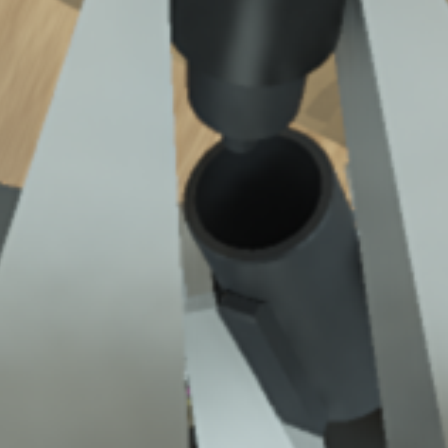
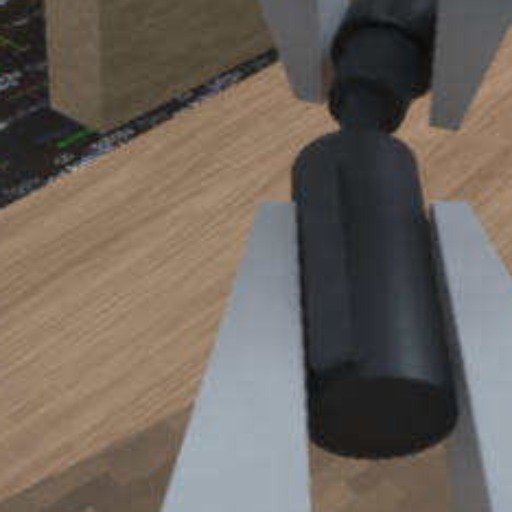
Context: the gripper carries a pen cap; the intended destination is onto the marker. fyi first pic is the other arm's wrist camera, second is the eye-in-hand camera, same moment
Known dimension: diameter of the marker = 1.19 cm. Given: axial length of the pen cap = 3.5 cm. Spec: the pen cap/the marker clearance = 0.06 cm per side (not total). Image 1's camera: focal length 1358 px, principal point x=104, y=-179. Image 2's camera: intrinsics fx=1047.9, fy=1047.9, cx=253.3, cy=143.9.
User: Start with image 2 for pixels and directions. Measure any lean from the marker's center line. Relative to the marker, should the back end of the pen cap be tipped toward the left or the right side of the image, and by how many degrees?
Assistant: Toward the left side, 19 degrees
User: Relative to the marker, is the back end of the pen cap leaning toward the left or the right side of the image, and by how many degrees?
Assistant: Toward the right side, 19 degrees
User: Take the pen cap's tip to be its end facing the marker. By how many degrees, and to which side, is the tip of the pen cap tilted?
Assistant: 19° to the left
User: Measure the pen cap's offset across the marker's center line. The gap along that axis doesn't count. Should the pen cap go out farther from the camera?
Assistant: Yes
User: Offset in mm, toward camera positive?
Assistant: 2 mm
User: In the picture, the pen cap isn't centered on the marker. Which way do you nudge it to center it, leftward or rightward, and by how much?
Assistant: Leftward, 2 mm
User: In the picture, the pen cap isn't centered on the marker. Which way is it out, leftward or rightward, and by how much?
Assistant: Rightward, 2 mm
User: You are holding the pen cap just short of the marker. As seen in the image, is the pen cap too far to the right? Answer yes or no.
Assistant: Yes
